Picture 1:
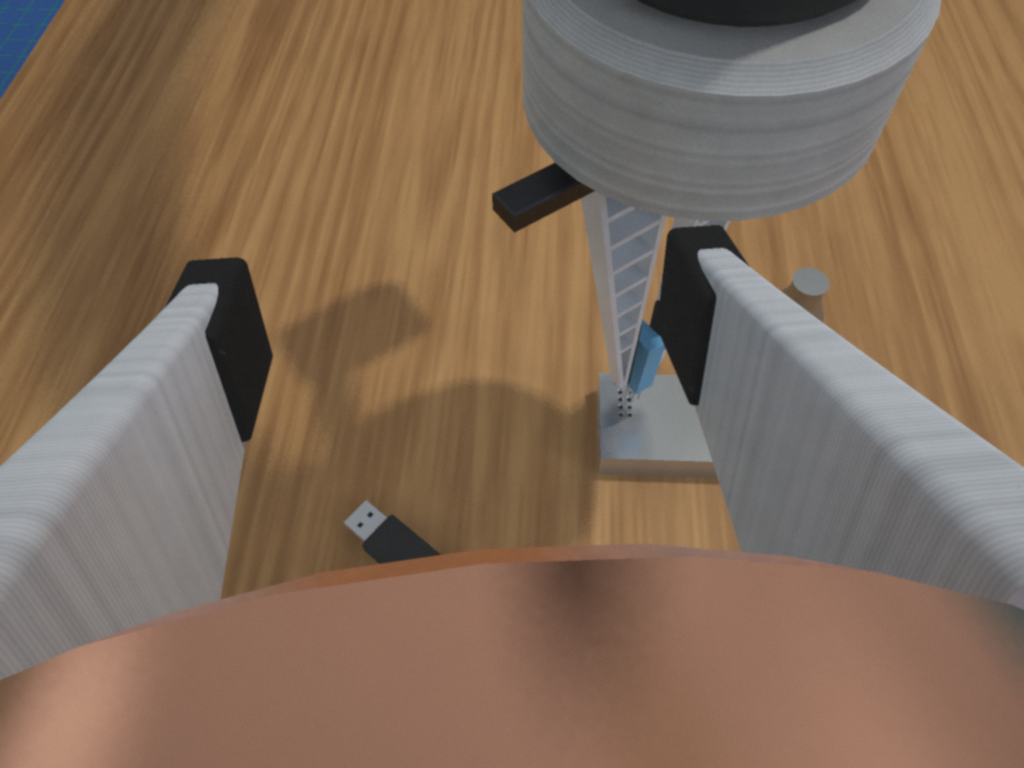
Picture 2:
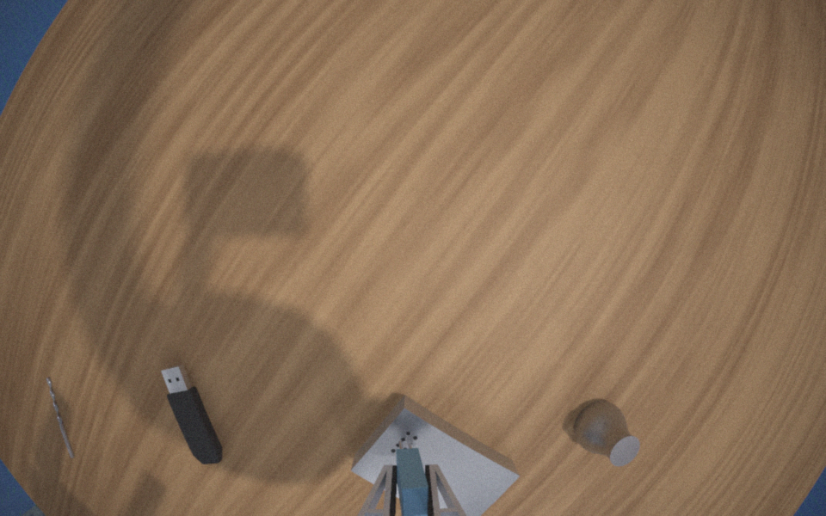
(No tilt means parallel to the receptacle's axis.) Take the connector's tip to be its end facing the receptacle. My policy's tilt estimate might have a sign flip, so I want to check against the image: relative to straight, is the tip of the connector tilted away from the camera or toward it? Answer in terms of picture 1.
The tip is tilted toward the camera.
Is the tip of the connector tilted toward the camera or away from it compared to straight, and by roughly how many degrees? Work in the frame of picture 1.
Toward the camera, 5°
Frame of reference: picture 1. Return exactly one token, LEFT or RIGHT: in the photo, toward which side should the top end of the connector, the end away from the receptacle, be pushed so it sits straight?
LEFT
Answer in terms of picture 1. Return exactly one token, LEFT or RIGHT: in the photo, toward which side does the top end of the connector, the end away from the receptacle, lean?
RIGHT
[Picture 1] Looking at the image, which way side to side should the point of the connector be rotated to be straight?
Right
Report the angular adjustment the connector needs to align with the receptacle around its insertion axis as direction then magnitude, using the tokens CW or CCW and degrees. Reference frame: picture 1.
CW 37
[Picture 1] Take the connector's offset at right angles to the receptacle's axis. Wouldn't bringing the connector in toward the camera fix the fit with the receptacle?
Yes
